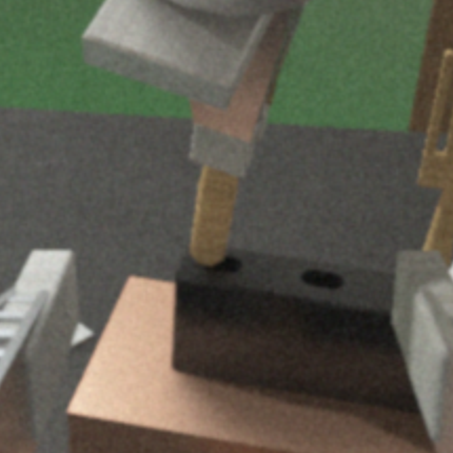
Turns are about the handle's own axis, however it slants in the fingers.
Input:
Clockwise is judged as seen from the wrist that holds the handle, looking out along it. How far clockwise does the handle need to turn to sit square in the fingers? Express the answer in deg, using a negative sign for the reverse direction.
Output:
13
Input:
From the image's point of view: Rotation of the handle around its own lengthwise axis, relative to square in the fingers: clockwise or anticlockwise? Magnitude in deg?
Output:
anticlockwise, 13°
